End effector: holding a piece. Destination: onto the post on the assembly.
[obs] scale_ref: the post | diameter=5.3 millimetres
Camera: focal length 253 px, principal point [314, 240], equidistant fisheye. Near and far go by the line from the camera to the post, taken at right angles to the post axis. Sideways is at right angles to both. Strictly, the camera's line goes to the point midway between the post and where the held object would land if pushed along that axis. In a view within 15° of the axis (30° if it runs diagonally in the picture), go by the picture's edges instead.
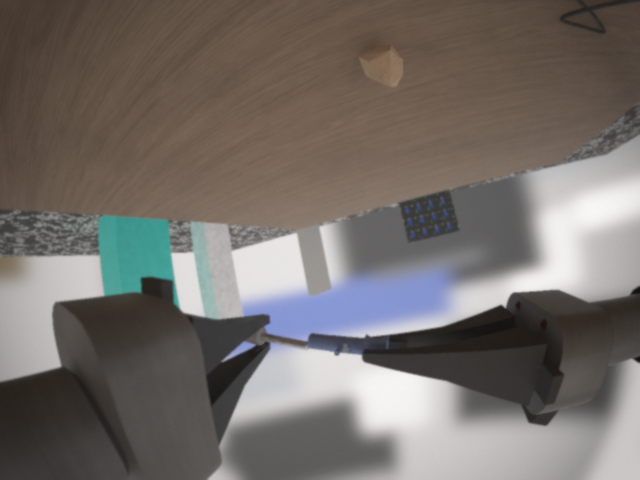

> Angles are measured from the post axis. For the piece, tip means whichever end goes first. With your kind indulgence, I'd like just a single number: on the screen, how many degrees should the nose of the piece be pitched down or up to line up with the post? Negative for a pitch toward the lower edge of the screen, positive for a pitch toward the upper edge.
+2°
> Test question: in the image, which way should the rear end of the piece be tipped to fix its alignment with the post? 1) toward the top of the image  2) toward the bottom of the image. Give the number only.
2
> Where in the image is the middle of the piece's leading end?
[310, 340]
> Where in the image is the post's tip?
[308, 346]
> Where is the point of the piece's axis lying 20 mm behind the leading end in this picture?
[344, 344]
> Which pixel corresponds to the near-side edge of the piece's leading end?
[307, 340]
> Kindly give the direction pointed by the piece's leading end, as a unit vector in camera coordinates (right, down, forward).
[-0.93, 0.02, 0.37]
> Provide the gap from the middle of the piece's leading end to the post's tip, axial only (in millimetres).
0.3
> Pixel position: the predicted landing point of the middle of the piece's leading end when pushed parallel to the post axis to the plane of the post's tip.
[309, 340]
